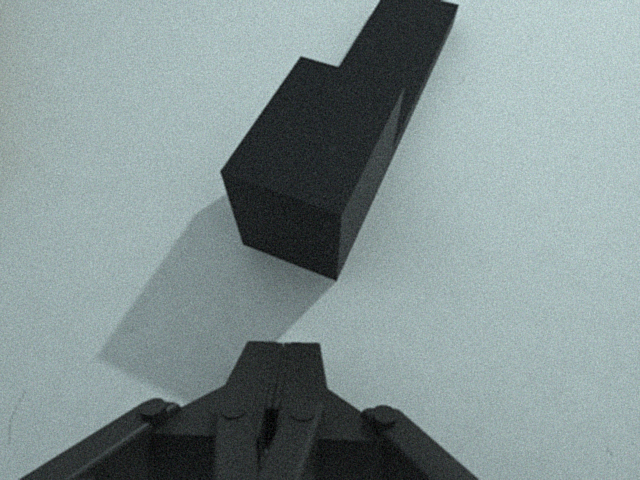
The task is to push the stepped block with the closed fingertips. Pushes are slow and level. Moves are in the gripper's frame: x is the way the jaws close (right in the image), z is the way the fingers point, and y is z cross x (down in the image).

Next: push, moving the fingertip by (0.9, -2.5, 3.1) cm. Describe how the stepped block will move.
It slides along with almost no turn.
